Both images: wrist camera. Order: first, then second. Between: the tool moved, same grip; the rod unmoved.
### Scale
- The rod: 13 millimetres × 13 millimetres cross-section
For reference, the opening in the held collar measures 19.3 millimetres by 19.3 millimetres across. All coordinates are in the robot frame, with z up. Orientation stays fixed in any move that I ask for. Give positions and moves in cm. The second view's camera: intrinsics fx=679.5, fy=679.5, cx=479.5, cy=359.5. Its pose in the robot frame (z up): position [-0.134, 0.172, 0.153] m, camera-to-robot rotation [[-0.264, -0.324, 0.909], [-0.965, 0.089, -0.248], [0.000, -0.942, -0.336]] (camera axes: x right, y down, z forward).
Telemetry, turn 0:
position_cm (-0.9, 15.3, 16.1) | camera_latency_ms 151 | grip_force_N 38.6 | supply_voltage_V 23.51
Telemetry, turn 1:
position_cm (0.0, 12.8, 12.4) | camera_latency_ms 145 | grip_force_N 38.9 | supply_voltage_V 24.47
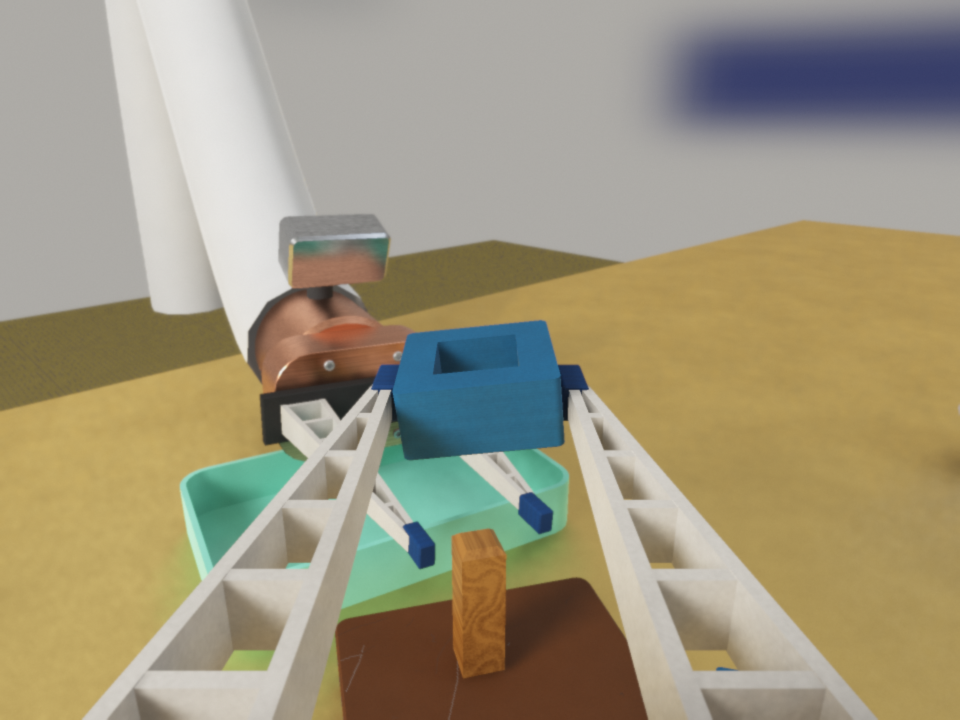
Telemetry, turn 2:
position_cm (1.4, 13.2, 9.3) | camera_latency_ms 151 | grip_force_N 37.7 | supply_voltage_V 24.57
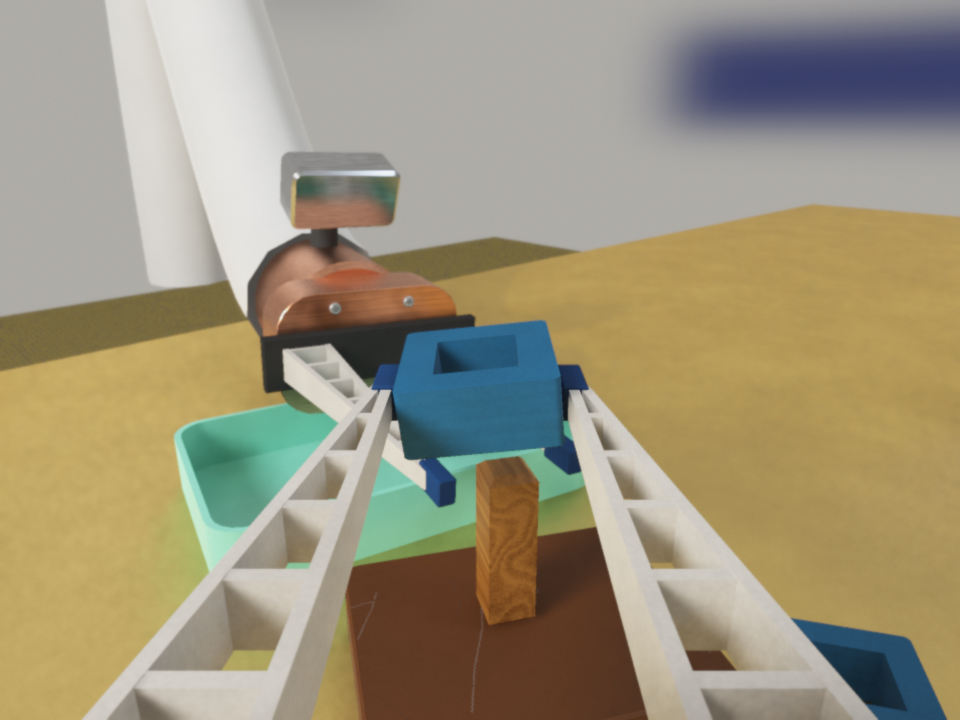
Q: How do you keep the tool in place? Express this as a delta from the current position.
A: (0.0, 0.0, 0.0)
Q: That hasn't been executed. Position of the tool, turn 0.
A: (-0.9, 15.3, 16.1)
